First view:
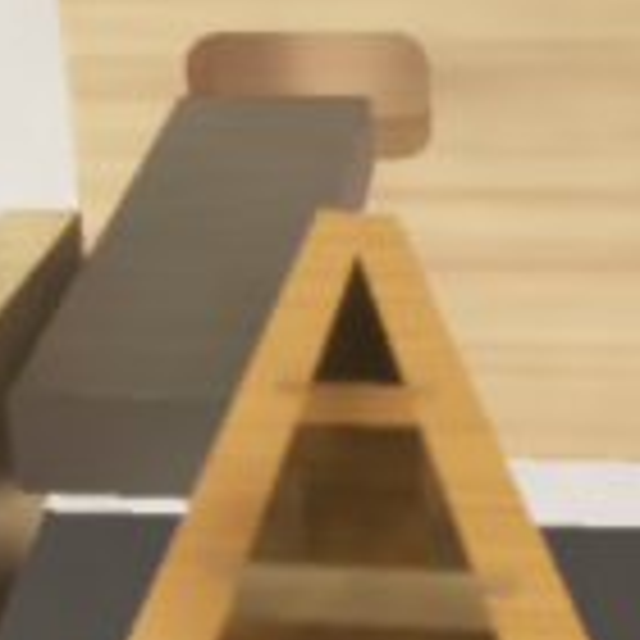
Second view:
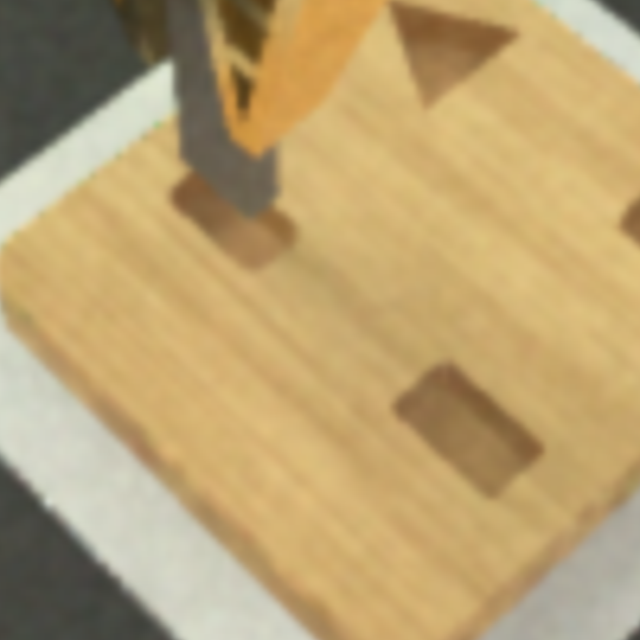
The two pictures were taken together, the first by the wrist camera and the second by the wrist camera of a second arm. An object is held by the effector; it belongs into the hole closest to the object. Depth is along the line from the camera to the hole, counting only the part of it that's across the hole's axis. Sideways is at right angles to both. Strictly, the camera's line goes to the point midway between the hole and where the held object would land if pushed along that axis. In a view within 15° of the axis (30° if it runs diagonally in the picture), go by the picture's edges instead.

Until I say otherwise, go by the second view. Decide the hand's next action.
It's lined up and straight, so slide it straight in.
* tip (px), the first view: [275, 134]
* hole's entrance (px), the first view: [308, 96]
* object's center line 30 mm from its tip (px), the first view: [179, 363]
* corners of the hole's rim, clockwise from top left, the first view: [182, 32], [427, 31], [433, 160], [193, 159]
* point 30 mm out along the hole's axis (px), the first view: [232, 291]
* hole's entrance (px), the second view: [233, 214]
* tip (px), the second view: [229, 176]
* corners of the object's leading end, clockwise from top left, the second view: [178, 157], [211, 132], [281, 195], [249, 221]
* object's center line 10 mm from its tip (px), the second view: [227, 134]
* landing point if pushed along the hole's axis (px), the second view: [230, 207]
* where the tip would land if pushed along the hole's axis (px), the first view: [293, 91]
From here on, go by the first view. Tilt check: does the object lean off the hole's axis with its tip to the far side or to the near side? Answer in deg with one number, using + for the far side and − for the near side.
-1
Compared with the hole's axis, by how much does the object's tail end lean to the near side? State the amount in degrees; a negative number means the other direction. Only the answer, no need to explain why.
-1
